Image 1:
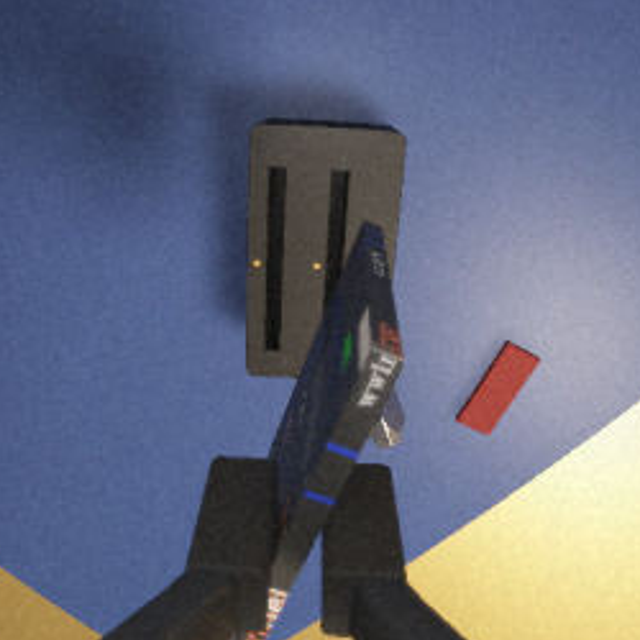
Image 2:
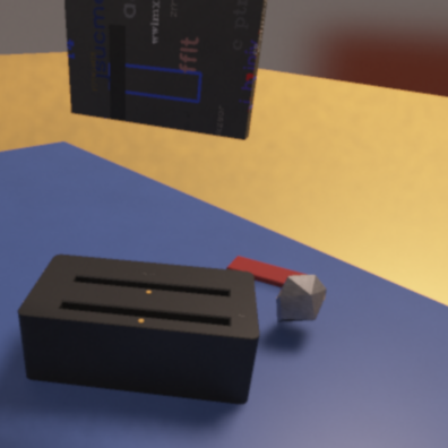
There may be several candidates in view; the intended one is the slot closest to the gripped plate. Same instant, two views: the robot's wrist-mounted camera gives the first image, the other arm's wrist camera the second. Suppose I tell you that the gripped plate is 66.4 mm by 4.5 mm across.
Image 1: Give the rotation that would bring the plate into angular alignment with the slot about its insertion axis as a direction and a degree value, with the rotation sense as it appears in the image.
anticlockwise 17 deg

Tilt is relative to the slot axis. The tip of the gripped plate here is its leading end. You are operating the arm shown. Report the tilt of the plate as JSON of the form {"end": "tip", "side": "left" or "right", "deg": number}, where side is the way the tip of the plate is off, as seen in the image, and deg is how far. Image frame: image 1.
{"end": "tip", "side": "right", "deg": 2}

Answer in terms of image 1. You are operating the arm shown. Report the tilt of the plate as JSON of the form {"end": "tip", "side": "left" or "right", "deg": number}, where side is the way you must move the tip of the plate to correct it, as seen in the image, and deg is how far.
{"end": "tip", "side": "left", "deg": 2}

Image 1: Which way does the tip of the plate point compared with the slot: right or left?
Right

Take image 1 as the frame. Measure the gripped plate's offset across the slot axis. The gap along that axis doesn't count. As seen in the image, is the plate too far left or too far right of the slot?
Too far left

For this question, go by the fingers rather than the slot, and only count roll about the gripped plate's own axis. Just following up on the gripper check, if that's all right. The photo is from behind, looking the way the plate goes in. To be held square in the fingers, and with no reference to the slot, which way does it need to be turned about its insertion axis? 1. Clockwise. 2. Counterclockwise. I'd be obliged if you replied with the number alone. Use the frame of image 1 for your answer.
2
